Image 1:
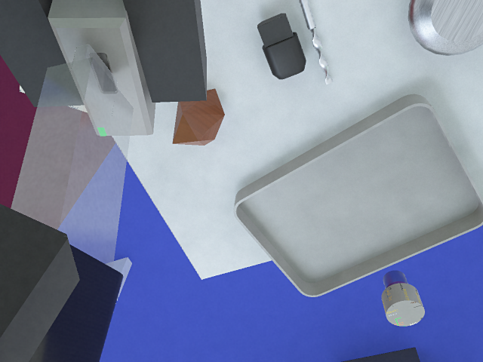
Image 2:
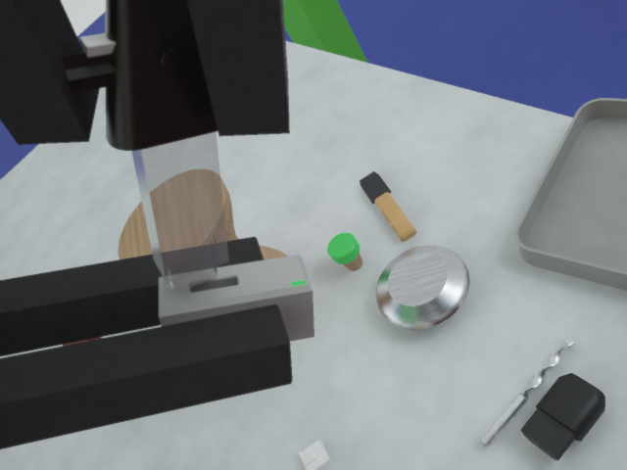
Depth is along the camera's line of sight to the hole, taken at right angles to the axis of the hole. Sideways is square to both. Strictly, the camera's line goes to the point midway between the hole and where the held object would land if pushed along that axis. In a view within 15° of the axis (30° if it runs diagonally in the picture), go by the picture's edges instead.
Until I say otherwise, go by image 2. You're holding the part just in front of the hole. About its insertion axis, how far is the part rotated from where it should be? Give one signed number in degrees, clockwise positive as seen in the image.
-17°
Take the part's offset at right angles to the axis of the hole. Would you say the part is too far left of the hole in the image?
Yes
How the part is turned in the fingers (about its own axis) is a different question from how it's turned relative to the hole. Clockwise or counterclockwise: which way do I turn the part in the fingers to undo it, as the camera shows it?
clockwise
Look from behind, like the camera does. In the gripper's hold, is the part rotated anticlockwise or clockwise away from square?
It's rotated anticlockwise by 28 degrees.
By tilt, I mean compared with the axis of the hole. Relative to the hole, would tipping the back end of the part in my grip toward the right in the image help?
No
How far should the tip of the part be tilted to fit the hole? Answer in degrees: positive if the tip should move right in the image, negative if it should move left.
+2°
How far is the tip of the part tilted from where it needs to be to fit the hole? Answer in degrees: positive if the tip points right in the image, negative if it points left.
-2°
